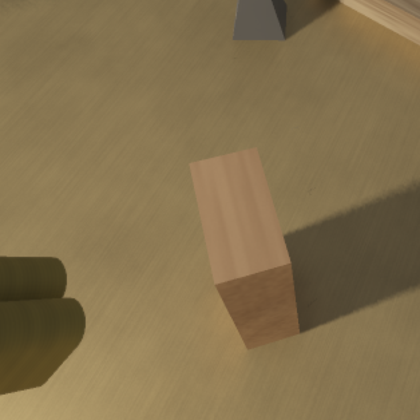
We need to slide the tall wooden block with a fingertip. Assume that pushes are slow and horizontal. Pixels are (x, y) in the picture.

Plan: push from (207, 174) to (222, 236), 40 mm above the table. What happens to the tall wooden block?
It slides, and turns counterclockwise by about 20° (seen from above).
